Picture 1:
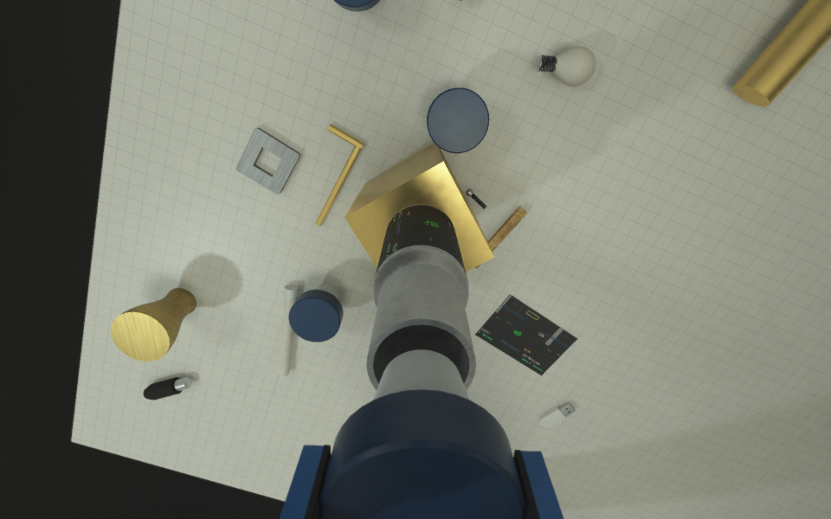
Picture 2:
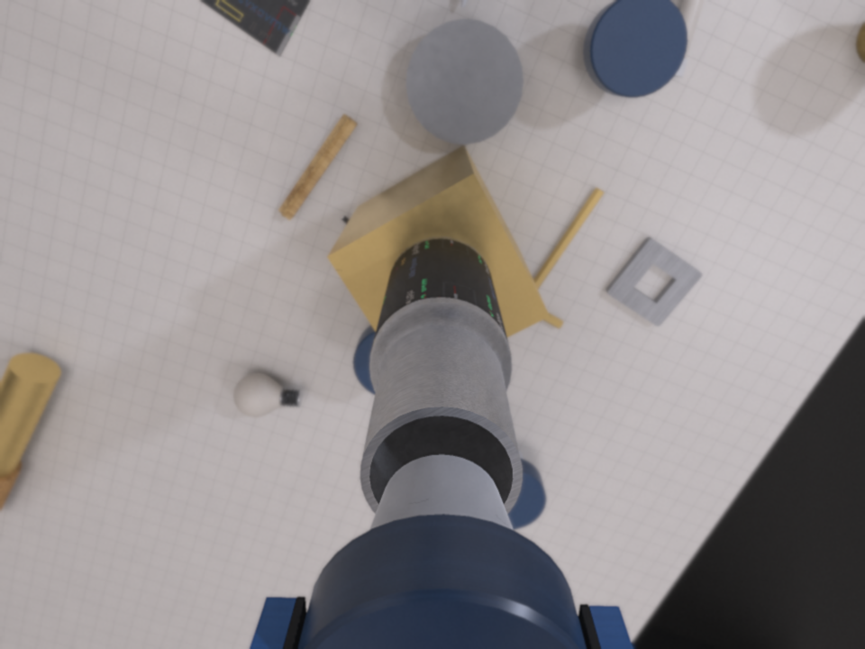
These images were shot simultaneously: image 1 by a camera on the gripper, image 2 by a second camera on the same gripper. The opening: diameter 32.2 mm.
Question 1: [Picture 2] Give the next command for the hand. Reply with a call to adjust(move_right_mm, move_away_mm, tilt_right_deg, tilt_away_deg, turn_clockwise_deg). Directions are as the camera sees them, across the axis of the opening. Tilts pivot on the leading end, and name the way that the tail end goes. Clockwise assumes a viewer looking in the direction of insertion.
adjust(0.0, -0.3, 0, 0, 0)
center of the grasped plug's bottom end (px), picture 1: (421, 383)
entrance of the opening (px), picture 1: (421, 366)
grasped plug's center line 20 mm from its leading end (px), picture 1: (421, 430)
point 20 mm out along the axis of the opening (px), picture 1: (421, 408)
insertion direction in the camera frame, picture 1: [0.01, -0.38, 0.93]
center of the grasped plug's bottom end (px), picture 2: (441, 504)
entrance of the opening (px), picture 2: (441, 478)
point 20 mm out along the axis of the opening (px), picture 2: (441, 540)
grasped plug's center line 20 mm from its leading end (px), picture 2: (441, 575)
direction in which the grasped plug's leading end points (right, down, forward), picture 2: [0.01, -0.38, 0.93]
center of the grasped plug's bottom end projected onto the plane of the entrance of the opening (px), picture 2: (441, 479)
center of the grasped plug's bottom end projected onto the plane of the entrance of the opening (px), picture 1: (421, 366)
